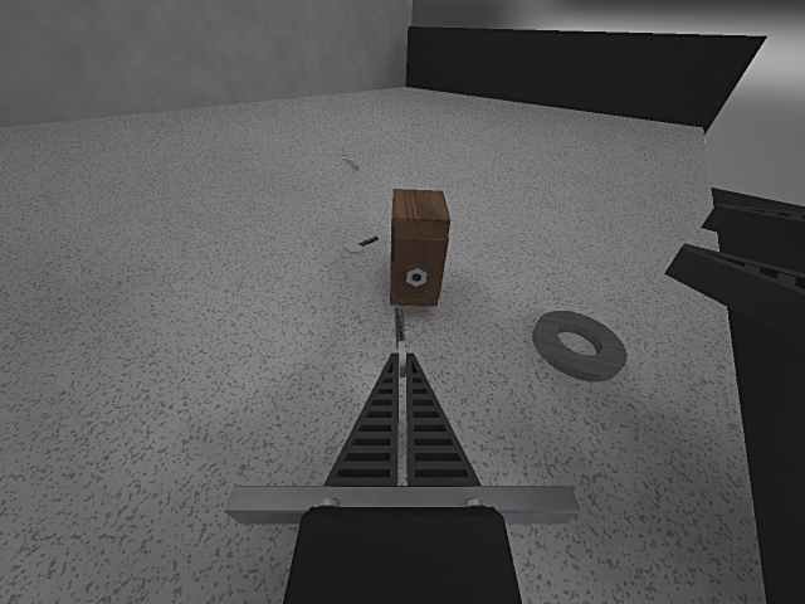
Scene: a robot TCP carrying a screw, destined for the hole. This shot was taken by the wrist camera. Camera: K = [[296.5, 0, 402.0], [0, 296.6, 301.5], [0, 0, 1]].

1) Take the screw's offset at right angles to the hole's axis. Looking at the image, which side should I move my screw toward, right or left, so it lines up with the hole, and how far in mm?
Right, 8.7 mm

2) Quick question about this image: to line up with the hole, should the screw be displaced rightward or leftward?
It should be displaced rightward.

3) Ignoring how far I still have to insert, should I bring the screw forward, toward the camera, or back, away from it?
I should bring it back.

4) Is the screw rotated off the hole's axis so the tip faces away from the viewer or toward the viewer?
toward

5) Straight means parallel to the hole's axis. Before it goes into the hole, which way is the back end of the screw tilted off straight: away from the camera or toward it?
The back end is tilted 9° away from the camera.

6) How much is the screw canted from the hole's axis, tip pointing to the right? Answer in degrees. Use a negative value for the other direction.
-3

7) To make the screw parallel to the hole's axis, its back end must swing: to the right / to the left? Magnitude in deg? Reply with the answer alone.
3° left
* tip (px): (398, 309)
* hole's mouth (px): (416, 277)
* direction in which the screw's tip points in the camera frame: [-0.06, -0.77, 0.64]
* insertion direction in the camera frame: [0.00, -0.66, 0.75]
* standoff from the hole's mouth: 25.2 mm
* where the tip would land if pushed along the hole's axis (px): (399, 275)
